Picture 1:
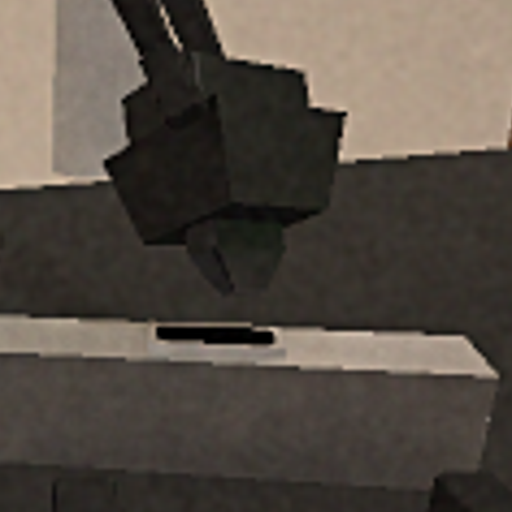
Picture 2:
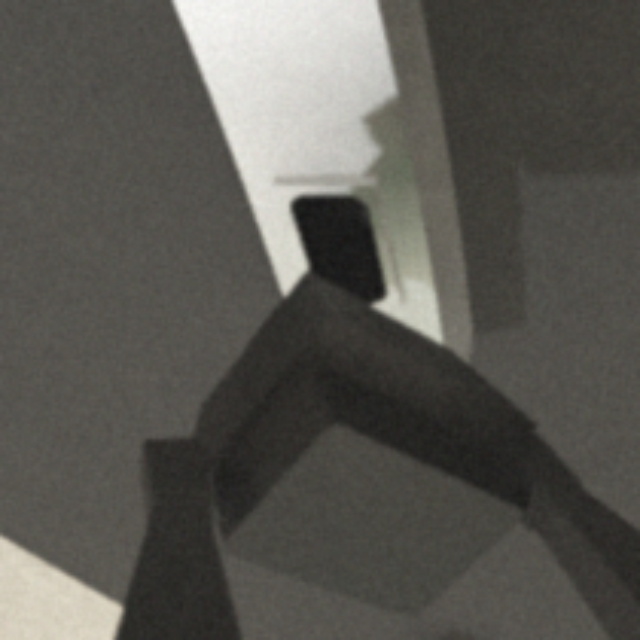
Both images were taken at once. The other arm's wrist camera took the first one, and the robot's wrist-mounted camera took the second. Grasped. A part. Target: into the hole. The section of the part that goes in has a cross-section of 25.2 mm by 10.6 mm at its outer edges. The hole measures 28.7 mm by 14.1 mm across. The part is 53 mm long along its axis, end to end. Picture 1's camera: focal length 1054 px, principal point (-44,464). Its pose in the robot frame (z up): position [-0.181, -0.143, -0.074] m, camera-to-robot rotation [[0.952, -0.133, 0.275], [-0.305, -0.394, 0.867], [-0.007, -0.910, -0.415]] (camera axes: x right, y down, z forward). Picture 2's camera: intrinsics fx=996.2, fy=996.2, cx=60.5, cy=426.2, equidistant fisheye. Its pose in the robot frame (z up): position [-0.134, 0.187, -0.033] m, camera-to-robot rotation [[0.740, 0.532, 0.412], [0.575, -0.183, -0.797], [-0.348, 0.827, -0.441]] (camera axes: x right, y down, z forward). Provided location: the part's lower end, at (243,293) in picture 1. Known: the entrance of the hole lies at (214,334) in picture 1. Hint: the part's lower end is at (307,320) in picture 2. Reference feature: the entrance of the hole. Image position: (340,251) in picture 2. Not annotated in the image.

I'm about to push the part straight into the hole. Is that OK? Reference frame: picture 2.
Not yet. Tilt the part's rear end 21 deg left and 22 deg farther from the camera, pivoting on its tip. Twist it 42 deg clockwise, as seen from its rear end. Shift the part 2.6 mm right and 6.9 mm closer to the camera. Then push it straight in.
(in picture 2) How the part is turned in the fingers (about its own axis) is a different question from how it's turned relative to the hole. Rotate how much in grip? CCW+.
+28°
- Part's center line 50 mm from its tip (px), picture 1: (214,98)
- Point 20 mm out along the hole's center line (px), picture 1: (222,257)
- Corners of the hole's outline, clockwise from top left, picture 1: (157,324), (270,329), (275,345), (157,340)
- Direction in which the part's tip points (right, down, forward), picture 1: [0.12, 0.99, -0.08]
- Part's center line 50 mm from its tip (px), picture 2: (373,516)
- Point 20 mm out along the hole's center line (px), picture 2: (318,336)
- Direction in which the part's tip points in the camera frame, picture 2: [-0.01, -0.65, 0.76]
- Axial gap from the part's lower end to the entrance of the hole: 12.3 mm
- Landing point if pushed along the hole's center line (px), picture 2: (321,270)
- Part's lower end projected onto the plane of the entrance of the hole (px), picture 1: (238,341)
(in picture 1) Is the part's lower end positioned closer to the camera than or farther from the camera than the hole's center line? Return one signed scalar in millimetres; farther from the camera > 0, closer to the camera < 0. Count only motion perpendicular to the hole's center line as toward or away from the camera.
-4.4
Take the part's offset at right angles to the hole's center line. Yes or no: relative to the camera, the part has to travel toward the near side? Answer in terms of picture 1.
No
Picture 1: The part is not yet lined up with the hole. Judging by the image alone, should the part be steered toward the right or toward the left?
Toward the left
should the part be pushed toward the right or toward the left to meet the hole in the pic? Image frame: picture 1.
toward the left
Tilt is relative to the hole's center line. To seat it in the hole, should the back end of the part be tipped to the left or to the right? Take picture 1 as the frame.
right
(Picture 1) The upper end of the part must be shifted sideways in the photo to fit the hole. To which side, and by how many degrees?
Right, 14°
